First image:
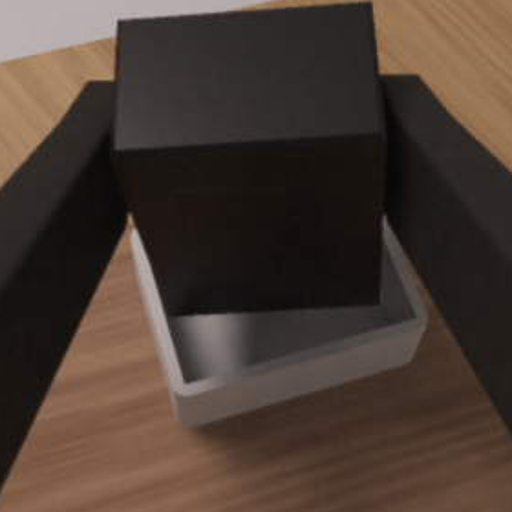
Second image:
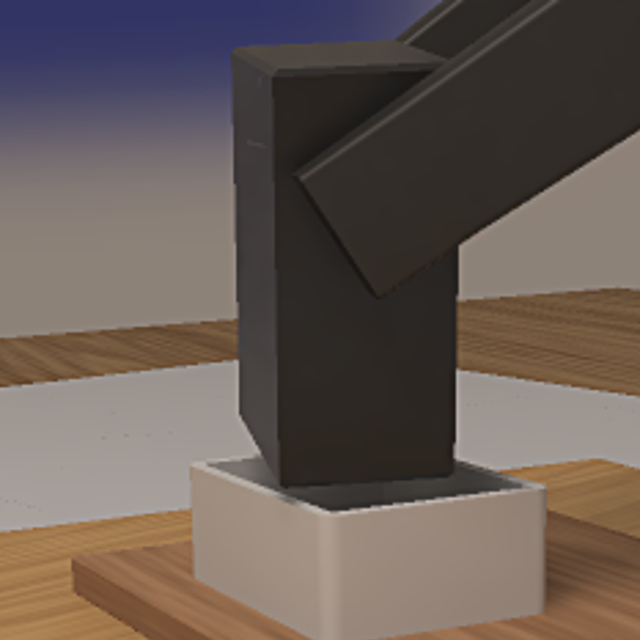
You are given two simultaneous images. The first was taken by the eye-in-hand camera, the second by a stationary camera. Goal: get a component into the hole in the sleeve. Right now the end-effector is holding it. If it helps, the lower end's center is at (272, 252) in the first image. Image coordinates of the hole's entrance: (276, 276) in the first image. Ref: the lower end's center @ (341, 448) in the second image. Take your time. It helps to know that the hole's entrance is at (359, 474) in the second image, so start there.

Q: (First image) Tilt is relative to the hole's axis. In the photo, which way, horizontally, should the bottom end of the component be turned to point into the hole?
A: Left
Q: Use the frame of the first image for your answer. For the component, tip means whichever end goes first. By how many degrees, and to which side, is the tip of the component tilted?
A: 6.1° to the right
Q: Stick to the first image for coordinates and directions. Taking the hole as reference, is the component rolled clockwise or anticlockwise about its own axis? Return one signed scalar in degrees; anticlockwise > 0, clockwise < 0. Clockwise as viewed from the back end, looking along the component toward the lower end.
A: -16.0
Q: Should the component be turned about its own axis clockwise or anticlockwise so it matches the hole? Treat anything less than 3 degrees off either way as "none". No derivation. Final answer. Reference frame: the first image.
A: anticlockwise
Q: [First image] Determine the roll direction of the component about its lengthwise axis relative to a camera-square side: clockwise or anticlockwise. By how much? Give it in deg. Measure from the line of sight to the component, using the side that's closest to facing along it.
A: 5.9 degrees clockwise
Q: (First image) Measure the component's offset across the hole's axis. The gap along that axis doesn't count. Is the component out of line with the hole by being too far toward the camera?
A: No
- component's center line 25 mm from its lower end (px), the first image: (261, 186)
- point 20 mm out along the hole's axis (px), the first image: (281, 226)
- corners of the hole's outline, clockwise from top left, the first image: (141, 235), (358, 179), (417, 318), (184, 384)
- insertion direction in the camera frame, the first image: [-0.02, 0.51, 0.86]
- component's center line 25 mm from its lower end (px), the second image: (340, 282)
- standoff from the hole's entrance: 4.4 mm
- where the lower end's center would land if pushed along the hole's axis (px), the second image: (341, 477)
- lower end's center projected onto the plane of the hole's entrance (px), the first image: (271, 263)
